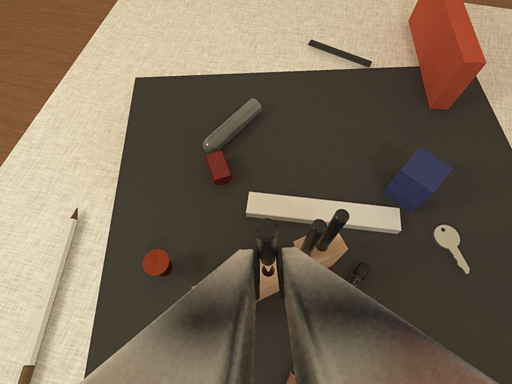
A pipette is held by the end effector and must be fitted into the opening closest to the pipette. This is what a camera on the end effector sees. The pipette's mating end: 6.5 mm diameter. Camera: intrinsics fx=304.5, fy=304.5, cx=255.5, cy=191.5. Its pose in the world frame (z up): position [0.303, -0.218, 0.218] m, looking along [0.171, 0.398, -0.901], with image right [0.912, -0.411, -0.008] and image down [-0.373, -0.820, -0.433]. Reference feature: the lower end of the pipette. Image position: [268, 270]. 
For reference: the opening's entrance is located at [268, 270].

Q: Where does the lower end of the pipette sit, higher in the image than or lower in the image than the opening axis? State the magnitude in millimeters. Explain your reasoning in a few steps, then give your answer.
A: Tip at [268, 270], opening at [268, 270]
Gap along the axis ≈ 7.5 mm
Pushed straight in, it lands at [268, 272]
Its miss has a component of 2.8 px toward the bottom of the picture
Scale that way ≈ 1.47 px/mm
Offset = 2.8 / 1.47 = 1.9 mm
Answer: Lower, 1.9 mm
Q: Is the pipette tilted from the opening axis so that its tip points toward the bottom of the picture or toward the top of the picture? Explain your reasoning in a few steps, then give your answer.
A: Tip at [268, 270]
50 mm back along its center line: [267, 259]
If it were straight, that would be at [271, 251]
The difference has a component of 7.6 px toward the bottom of the picture
At about 1.92 px/mm, that's 7.6 / 1.92 = 4.0 mm
Its top leans asin(4.0 / 50) = 5° that way, so its tip points toward the top of the picture
Answer: Up
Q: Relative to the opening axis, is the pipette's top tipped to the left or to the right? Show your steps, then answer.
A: Tip at [268, 270]
50 mm back along its center line: [267, 259]
If it were straight, that would be at [271, 251]
The difference has a component of 3.4 px to the left
At about 1.94 px/mm, that's 3.4 / 1.94 = 1.8 mm
Its top leans asin(1.8 / 50) = 2° that way, so its tip points to the right
Answer: Left
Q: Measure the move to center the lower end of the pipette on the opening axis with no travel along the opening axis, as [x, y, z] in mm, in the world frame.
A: [0.9, 1.6, 0.0]
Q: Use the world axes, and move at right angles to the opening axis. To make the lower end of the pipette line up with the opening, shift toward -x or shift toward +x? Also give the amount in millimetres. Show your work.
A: Move to the right ≈ 0.2 mm, along [0.91, -0.41, 0.00]
Move toward the bottom of the picture ≈ -1.9 mm, along [-0.41, -0.91, 0.00]
x: 0.2 × 0.91 + -1.9 × -0.41 = 1.0 mm
Answer: +x, 1.0 mm
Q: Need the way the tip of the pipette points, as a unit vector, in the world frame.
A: [0.06, 0.06, -1.00]
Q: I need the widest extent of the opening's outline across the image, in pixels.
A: 13 px
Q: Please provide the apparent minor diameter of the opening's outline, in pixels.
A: 13 px
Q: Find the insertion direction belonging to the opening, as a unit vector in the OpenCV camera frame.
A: [0.01, 0.43, 0.90]
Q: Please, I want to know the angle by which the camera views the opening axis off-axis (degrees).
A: 11°
